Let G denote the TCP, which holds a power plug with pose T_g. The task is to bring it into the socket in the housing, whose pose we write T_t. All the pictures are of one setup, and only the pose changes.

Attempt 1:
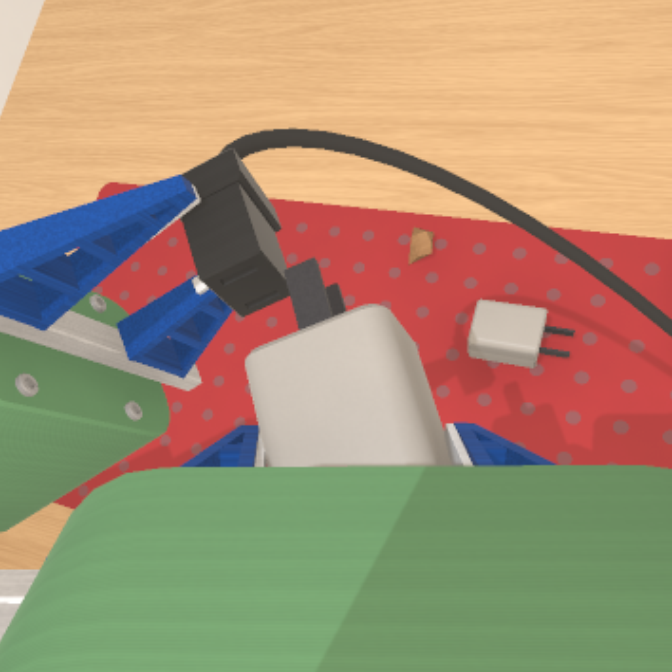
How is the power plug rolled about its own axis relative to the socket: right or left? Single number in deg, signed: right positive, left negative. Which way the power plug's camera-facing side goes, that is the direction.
-4
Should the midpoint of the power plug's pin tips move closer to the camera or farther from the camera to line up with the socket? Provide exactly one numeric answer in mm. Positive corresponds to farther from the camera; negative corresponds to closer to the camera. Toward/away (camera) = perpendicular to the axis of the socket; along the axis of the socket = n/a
3
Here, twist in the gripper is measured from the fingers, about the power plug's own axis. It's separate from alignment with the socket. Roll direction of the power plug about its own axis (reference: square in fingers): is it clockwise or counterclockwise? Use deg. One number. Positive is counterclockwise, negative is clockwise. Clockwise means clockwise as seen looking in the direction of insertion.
22
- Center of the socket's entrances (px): [250, 287]

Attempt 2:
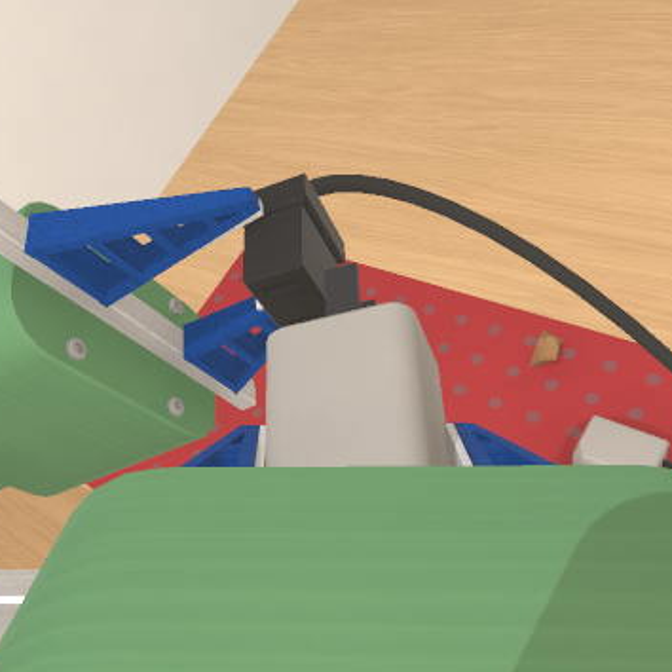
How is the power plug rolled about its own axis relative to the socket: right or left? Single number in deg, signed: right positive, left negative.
2
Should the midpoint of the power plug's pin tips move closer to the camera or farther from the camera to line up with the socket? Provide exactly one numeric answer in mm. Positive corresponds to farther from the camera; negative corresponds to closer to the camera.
6
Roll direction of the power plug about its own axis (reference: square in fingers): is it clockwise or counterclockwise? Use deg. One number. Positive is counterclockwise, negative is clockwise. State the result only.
21
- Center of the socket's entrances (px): [293, 303]

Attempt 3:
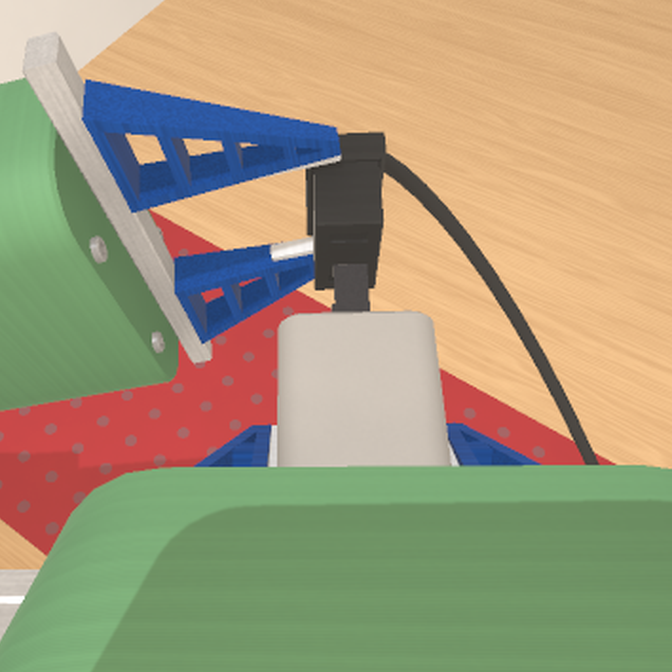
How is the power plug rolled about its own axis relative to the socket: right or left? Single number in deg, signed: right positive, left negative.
0
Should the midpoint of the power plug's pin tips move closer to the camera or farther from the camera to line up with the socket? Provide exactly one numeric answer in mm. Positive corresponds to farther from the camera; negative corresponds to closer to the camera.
0
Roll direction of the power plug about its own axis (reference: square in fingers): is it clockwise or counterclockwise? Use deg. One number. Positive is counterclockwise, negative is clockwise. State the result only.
0
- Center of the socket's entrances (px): [346, 259]

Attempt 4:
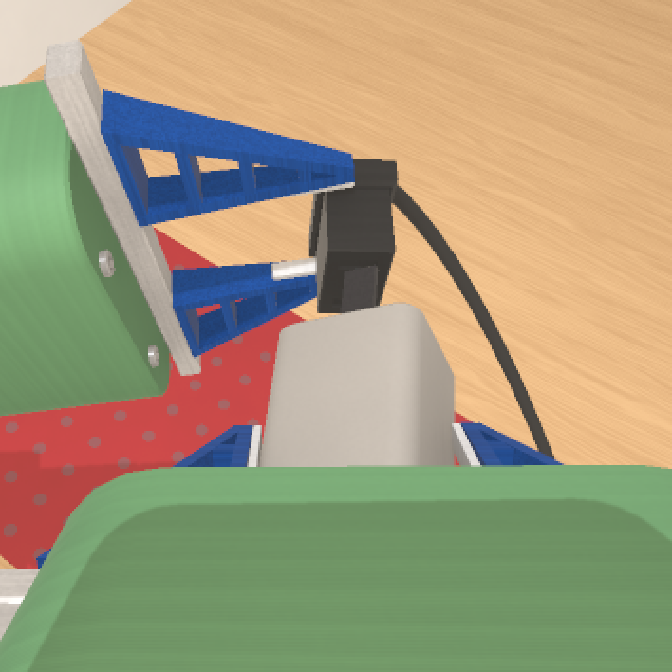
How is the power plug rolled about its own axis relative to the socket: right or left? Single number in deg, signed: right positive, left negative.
-29
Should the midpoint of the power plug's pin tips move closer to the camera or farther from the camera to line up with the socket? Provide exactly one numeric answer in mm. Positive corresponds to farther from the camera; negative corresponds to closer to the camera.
1
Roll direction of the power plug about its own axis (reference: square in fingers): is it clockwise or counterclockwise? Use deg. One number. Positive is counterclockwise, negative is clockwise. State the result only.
25
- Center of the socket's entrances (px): [354, 284]

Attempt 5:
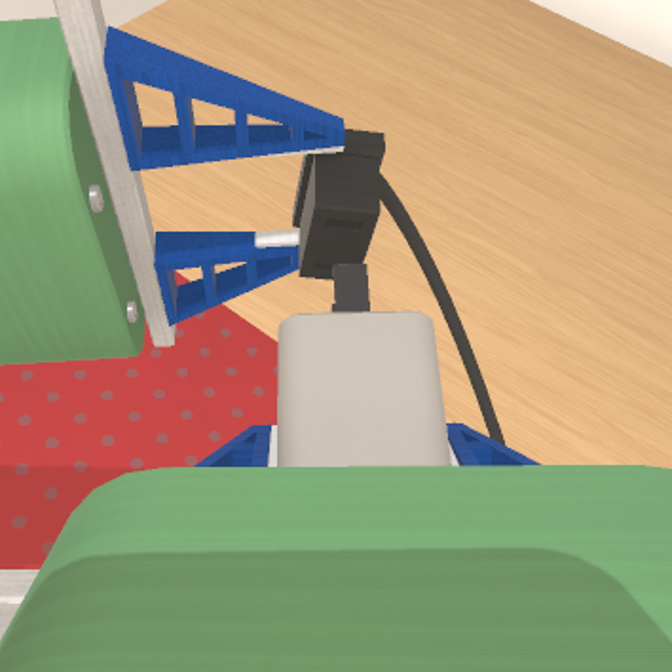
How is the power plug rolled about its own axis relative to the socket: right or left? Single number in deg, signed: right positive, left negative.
-10
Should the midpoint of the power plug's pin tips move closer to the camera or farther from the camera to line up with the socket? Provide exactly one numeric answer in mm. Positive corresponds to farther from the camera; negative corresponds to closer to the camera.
0
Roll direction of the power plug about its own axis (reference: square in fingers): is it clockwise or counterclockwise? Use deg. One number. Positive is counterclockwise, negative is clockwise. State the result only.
0
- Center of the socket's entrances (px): [337, 247]

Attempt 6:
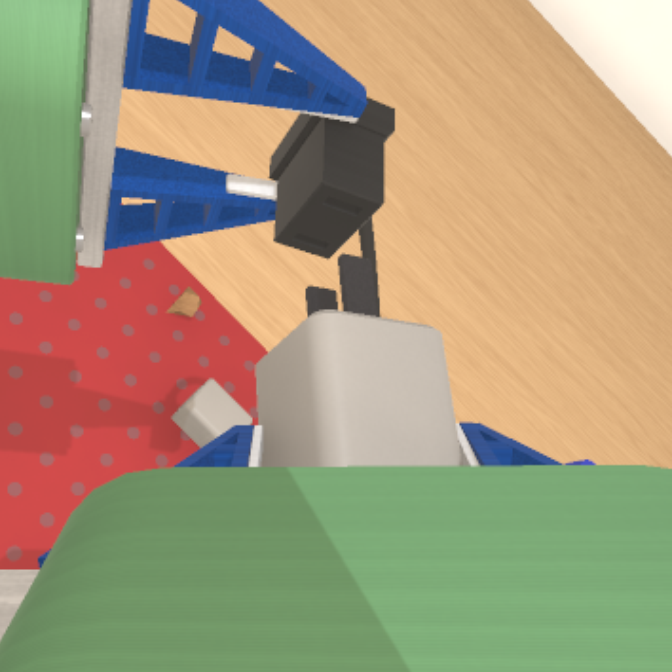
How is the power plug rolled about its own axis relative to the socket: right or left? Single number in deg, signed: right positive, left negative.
0
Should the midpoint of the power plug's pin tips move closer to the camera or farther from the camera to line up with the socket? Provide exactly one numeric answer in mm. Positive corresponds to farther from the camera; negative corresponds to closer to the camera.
-2
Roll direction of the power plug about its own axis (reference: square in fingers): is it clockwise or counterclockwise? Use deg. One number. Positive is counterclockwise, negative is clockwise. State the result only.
-28
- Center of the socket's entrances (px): [326, 224]

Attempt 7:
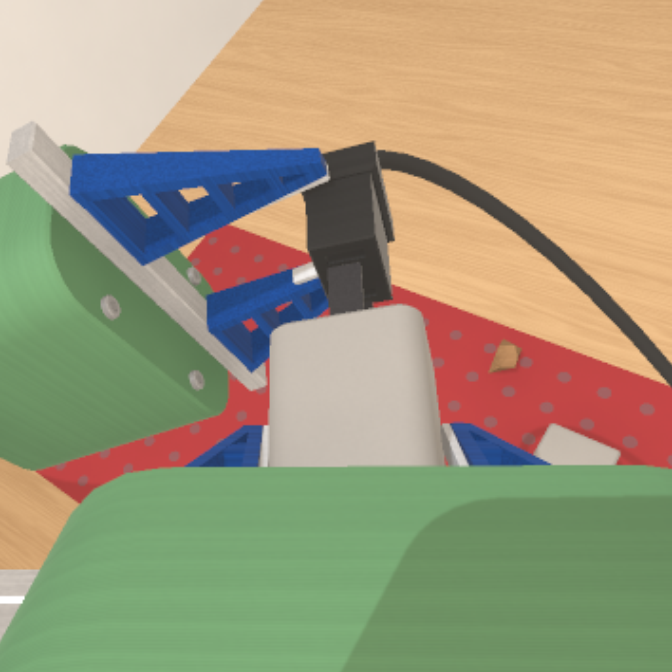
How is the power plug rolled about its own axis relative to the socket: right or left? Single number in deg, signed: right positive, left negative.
0
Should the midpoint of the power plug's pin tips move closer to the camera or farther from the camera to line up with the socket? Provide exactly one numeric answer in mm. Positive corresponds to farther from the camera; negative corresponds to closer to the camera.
0
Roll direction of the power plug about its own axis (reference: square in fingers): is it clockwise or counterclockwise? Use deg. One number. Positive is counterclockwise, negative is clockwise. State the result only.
15
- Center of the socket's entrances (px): [351, 276]

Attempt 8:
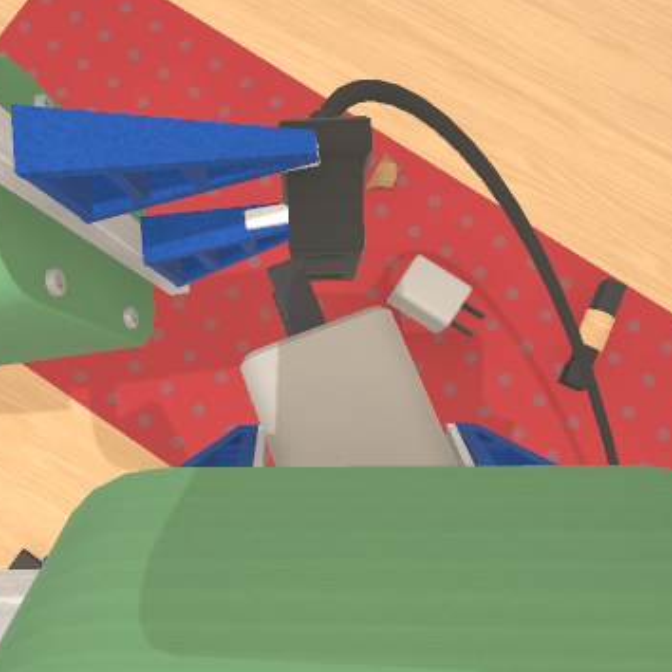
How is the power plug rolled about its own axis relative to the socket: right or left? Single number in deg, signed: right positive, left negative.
0
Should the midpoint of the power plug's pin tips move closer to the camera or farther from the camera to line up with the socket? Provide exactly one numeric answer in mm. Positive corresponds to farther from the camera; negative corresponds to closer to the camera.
1
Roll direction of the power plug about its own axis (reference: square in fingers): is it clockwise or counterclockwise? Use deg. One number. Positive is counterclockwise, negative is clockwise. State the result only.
1
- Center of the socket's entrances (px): [324, 267]
